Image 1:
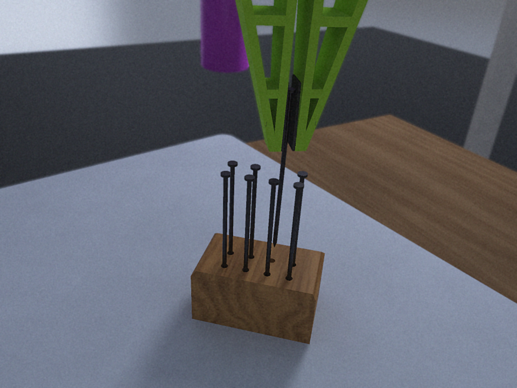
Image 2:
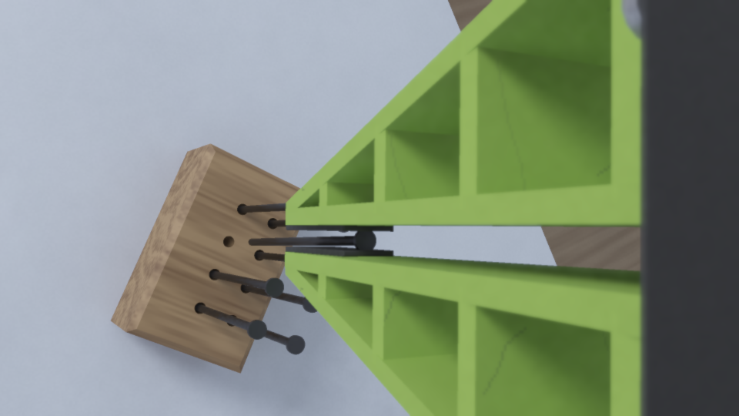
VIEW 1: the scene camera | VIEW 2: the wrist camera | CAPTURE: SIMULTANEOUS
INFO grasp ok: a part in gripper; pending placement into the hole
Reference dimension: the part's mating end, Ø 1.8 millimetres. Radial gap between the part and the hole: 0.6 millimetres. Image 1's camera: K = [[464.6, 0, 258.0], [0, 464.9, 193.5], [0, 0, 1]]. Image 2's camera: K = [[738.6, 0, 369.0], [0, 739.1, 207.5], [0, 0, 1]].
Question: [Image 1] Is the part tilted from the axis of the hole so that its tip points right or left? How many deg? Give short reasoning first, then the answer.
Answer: Tip at [274, 247]
50 mm back along its center line: [285, 136]
If it were straight, that would be at [283, 137]
The difference has a component of 2.5 px right
At about 2.7 px/mm, that's 2.5 / 2.7 = 0.9 mm
Its back end leans asin(0.9 / 50) = 1° that way, so its tip points left
Final answer: left, 1°

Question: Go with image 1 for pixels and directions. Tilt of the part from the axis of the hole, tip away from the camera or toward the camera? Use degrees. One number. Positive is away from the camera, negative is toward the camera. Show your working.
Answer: If it were straight, the part would be seen about 53° from end-on
It's seen about 55° from end-on
Its back end leans 55 - 53 = 2° away from the camera, so its tip points toward the camera
Final answer: -2

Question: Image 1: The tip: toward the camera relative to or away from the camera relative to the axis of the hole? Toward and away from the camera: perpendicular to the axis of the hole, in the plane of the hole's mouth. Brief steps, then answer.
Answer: Image 1: tip at [274, 247], hole at [271, 260]
Image 2: tip at [248, 242], hole at [228, 241]
Let g be the gap along the axis, d the offset away from image 1's camera, and s the offset to the right in image 1
s ≈ 0.7 mm
In image 1 it looks 5.7 mm out along the axis: 0.79 g + 0.62 d = 5.7
In image 2 it looks 5.0 mm out along the axis: 0.3 g - 0.94 d + 0.17 s = 5.0
Solving: g = 9.0 mm, d = -2.3 mm
Final answer: toward
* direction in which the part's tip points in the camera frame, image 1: [-0.07, 0.88, 0.48]
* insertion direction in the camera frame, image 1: [-0.05, 0.86, 0.50]
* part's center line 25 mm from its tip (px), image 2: [281, 241]
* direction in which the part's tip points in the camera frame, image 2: [-0.45, 0.05, 0.89]
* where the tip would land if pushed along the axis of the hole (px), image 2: [237, 241]
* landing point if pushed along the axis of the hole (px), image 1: [272, 264]
